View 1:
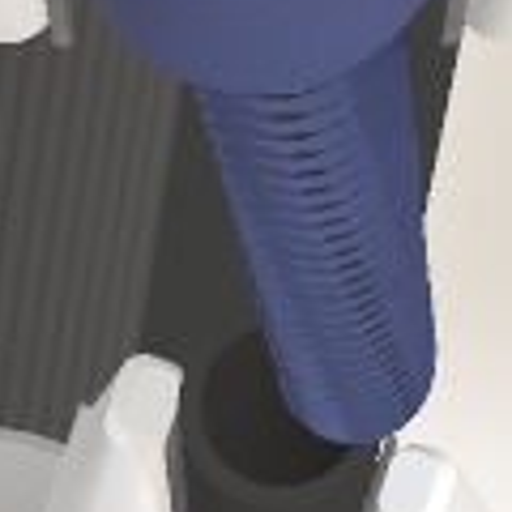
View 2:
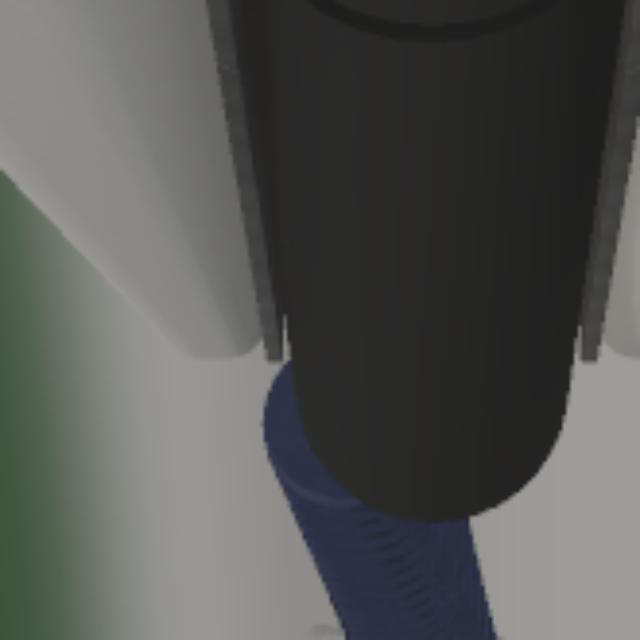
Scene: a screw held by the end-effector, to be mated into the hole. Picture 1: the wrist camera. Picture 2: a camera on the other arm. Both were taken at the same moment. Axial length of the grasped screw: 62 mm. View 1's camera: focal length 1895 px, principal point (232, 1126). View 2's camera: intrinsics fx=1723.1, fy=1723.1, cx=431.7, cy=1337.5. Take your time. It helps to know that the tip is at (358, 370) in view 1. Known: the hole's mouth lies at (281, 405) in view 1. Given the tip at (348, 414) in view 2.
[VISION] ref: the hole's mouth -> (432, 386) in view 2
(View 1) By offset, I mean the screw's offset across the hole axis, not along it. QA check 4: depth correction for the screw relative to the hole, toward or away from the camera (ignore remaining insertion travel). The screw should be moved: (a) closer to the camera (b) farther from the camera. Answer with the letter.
a

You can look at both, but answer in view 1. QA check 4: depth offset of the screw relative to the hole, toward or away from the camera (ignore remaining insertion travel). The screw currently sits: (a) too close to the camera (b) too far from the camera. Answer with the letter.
b
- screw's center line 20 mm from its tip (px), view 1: (334, 242)
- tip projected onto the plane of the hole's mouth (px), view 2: (343, 355)

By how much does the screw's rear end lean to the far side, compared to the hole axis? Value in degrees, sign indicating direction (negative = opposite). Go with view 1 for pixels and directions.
0.7
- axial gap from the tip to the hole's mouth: 7 mm
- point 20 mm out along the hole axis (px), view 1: (286, 295)
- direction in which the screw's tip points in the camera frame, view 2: [-0.14, -0.02, -0.99]
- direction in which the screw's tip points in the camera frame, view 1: [0.15, 0.02, 0.99]
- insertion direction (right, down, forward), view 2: [0.00, 0.00, -1.00]
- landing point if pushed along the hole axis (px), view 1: (353, 403)
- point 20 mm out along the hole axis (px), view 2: (432, 539)

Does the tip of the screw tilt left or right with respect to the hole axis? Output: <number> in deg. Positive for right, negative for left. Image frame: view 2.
-7.8
